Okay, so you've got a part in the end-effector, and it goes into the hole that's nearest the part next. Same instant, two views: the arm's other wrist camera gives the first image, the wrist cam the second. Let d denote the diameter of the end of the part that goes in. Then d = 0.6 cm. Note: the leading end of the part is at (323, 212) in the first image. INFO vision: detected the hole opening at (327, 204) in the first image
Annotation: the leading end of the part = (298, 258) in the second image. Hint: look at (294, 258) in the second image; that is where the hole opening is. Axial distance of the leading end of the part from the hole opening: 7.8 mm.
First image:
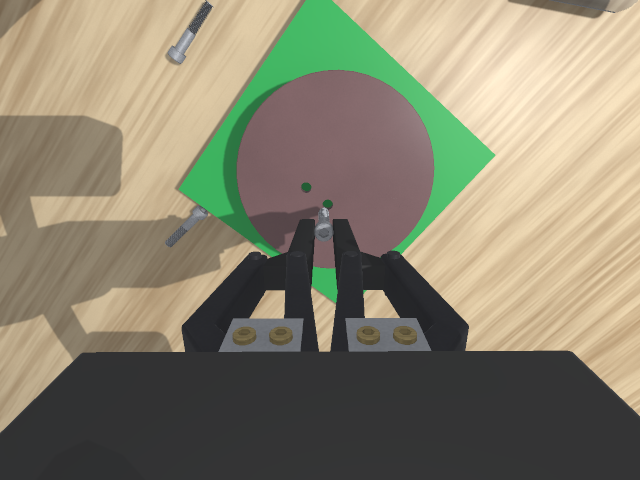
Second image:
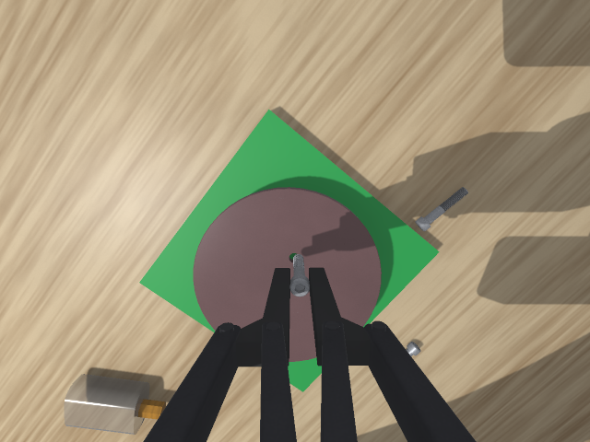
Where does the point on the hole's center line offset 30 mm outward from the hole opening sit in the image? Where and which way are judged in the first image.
(328, 218)
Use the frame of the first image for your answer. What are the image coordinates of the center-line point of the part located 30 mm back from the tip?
(323, 228)
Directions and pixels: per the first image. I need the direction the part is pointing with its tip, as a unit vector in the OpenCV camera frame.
[0.01, -0.33, 0.94]
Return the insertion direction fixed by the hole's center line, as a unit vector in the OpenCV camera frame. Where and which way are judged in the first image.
[0.01, -0.33, 0.94]
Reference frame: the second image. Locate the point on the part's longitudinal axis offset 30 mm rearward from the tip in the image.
(299, 281)
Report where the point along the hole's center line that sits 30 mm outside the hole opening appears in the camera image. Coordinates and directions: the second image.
(294, 279)
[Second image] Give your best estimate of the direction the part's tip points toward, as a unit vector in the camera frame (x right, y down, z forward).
[-0.01, -0.25, 0.97]
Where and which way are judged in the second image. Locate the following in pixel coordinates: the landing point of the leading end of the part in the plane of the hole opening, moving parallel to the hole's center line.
(298, 253)
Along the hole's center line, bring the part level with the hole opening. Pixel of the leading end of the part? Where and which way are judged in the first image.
(323, 209)
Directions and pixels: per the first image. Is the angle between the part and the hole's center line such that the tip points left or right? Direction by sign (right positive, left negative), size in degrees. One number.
0
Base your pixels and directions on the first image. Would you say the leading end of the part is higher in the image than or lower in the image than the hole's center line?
Lower
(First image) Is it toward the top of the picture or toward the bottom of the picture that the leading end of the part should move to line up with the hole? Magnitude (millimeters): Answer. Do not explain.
Up, 2.7 mm
